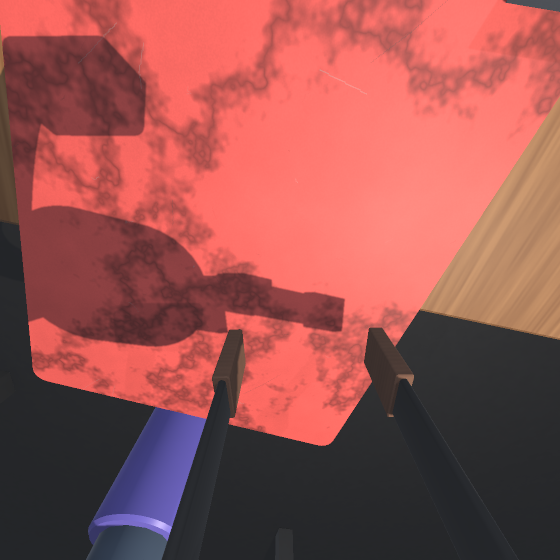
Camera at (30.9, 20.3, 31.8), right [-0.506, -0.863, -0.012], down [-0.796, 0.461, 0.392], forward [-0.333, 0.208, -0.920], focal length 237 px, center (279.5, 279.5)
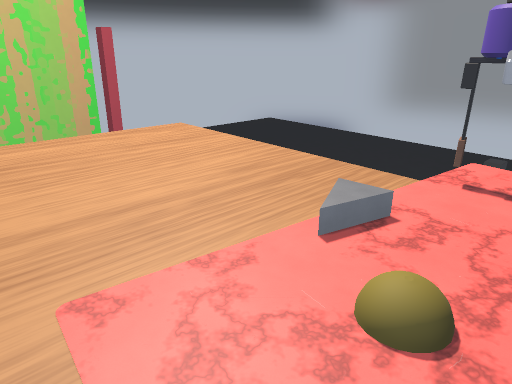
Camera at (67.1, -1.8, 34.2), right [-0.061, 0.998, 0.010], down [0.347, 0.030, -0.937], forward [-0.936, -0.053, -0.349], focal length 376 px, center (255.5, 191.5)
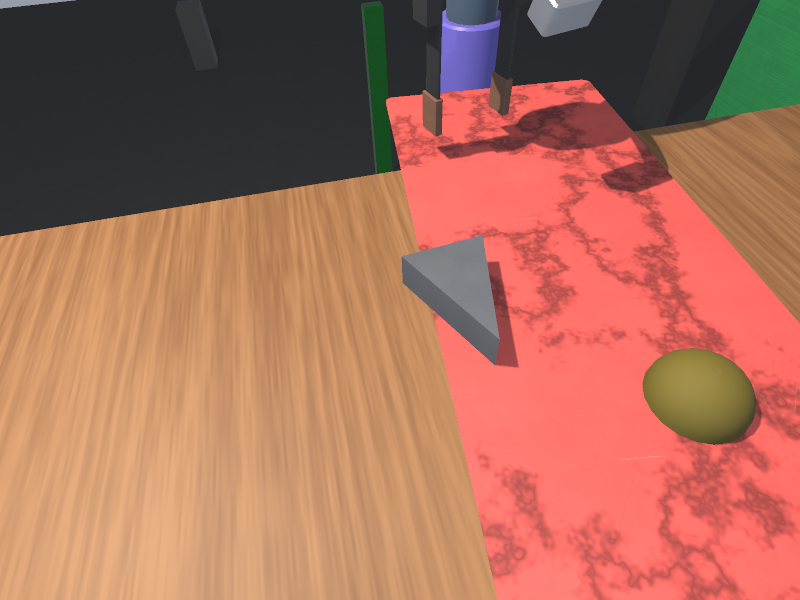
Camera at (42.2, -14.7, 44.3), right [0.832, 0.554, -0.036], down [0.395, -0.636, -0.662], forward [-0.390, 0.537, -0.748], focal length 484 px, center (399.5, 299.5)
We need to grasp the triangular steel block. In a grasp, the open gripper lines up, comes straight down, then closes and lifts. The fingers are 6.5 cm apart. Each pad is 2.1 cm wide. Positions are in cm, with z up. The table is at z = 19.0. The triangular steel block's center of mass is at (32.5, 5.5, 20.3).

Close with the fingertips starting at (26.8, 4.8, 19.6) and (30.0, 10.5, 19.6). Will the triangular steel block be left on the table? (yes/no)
yes
